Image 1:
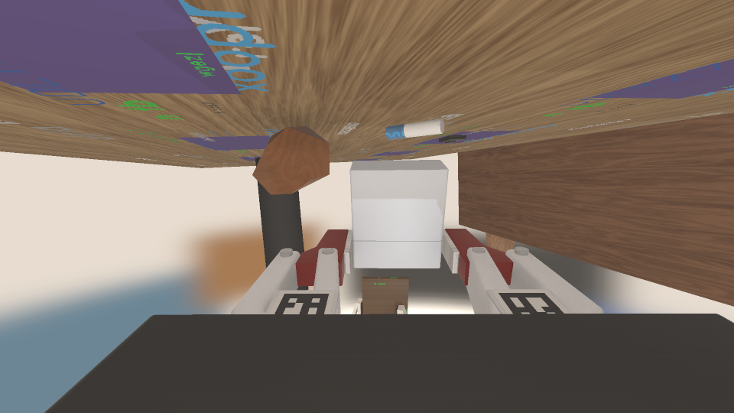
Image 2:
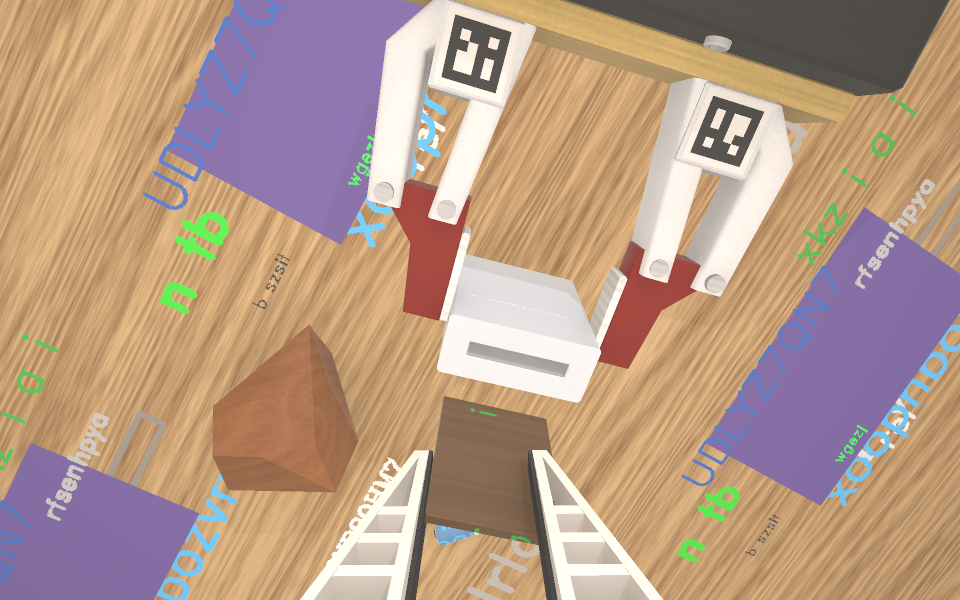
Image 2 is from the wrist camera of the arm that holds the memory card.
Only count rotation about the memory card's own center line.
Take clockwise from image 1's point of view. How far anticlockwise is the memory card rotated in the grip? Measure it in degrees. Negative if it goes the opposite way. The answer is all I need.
15

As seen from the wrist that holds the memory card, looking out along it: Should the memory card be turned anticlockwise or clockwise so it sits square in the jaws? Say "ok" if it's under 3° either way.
anticlockwise

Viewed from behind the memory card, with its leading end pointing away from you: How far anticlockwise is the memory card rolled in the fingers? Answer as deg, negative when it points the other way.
-15
